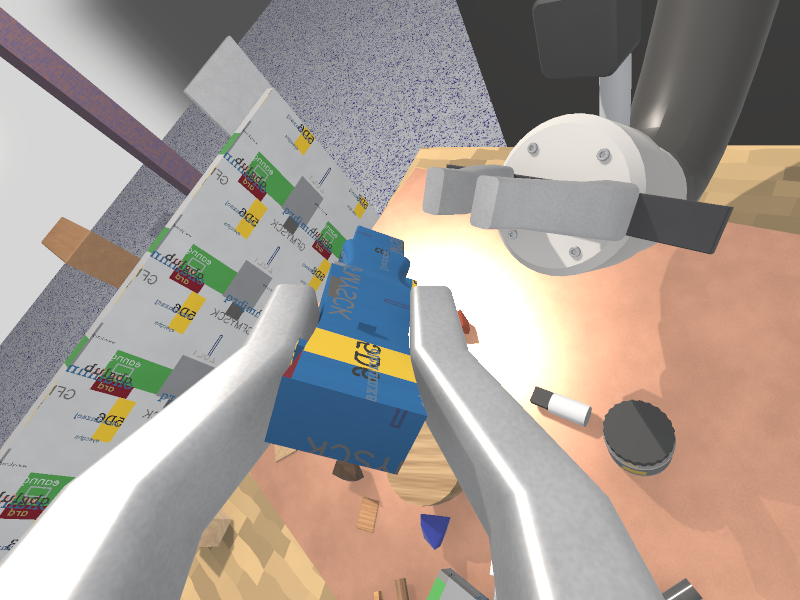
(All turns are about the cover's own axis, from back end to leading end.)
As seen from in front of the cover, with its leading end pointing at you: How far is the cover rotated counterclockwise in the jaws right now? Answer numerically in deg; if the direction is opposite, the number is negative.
20
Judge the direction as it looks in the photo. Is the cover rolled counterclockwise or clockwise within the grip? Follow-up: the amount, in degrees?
clockwise, 20 deg
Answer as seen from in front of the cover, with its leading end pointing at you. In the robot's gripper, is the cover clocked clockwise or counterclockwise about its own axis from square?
counterclockwise
